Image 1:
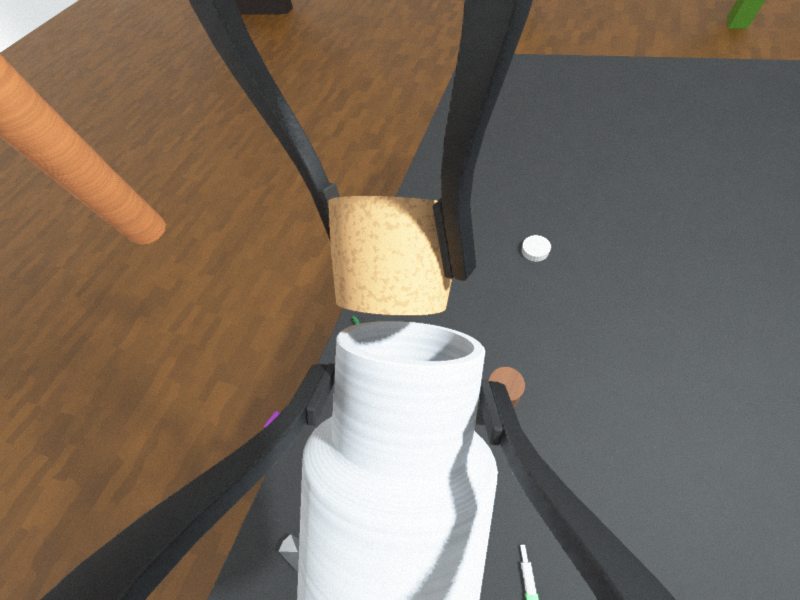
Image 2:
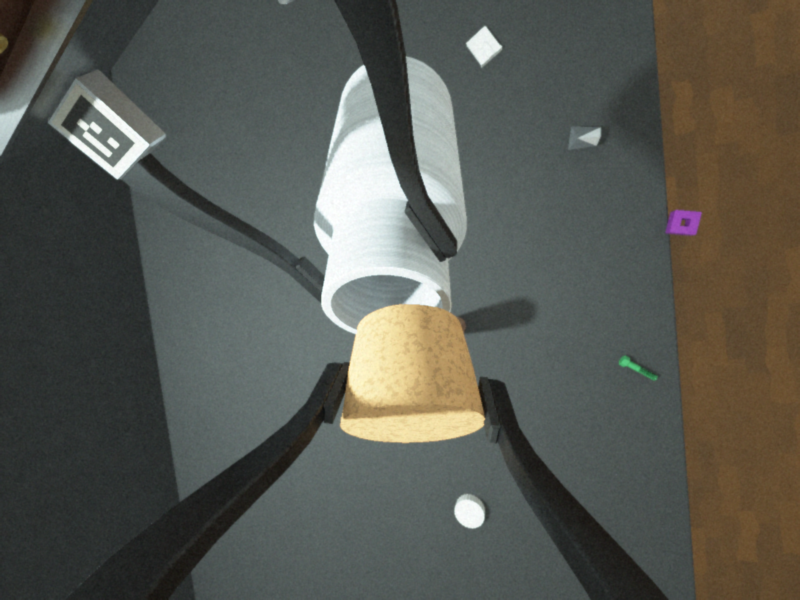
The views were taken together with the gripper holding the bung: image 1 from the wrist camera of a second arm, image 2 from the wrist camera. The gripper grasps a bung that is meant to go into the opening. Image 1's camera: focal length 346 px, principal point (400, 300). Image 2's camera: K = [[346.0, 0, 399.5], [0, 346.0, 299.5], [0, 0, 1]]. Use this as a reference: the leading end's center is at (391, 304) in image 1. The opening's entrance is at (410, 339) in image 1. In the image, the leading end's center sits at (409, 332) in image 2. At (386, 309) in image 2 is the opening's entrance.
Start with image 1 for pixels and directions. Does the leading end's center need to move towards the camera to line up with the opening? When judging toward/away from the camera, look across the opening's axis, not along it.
yes
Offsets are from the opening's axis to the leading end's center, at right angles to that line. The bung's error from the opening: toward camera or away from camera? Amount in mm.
Away from camera, 3 mm.
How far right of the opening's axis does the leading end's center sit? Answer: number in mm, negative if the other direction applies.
-6
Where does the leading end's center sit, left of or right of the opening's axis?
left
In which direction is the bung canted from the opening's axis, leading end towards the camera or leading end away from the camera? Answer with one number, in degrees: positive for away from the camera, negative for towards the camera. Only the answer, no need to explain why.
-1.4
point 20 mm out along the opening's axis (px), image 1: (417, 262)
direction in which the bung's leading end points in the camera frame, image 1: [-0.05, 0.99, 0.15]
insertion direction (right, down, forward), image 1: [-0.08, 0.98, 0.17]
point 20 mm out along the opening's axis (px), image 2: (383, 373)
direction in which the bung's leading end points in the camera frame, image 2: [-0.02, -0.83, 0.56]
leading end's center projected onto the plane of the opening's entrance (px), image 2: (409, 308)
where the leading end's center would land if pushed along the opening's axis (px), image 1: (388, 333)
